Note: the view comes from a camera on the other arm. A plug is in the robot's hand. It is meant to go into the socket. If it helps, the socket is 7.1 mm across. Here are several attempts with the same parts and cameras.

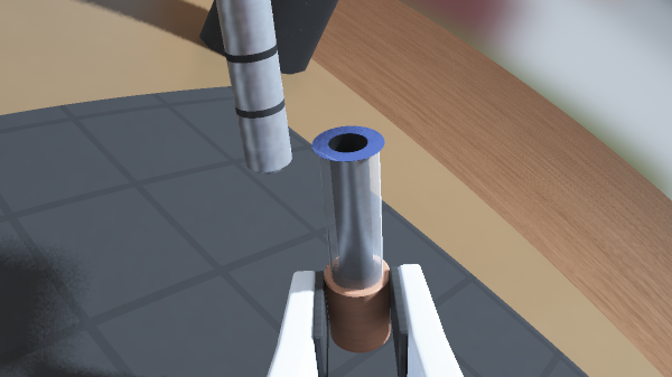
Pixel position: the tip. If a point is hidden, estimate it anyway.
x=269, y=165

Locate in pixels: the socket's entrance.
x=348, y=142

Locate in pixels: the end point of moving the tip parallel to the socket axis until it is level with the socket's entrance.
x=279, y=221

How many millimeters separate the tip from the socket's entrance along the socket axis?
10 mm

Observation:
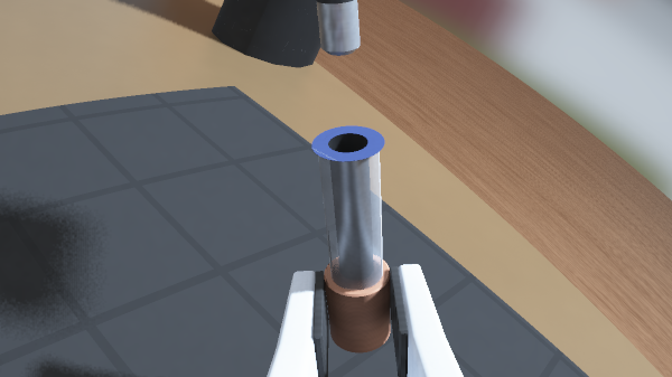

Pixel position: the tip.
x=341, y=50

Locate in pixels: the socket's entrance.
x=348, y=142

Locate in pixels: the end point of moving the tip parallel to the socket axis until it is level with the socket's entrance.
x=348, y=142

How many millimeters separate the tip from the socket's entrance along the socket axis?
17 mm

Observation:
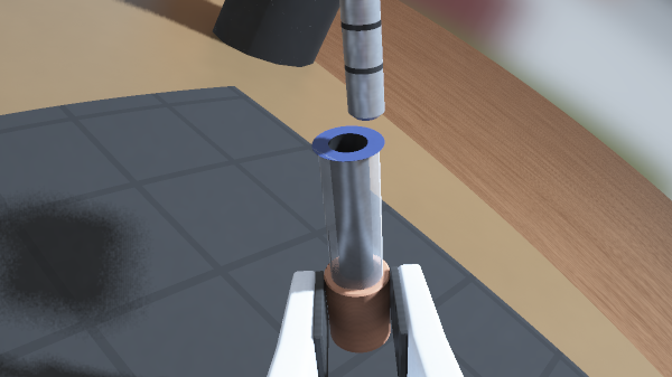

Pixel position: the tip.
x=366, y=115

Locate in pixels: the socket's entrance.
x=348, y=142

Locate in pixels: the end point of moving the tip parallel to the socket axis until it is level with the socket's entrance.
x=367, y=140

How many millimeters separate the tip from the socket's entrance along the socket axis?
5 mm

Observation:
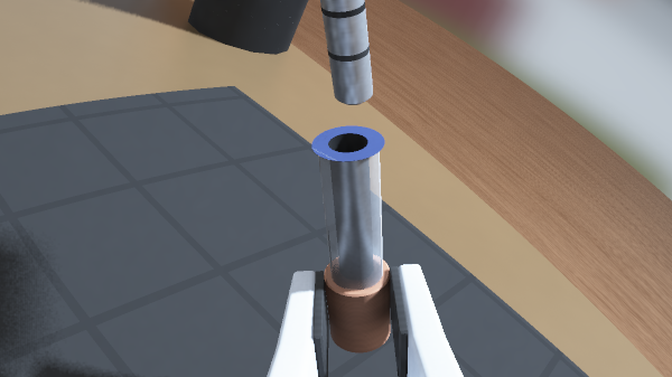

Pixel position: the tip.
x=354, y=97

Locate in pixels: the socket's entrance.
x=348, y=142

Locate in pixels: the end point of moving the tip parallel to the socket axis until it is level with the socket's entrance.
x=357, y=150

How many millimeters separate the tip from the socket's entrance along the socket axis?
10 mm

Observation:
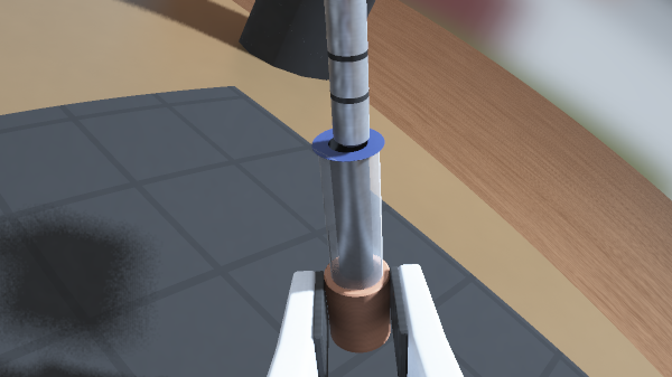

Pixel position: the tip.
x=351, y=140

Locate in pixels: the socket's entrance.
x=348, y=142

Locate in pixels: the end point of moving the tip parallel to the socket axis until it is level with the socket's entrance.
x=351, y=145

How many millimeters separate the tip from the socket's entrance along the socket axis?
1 mm
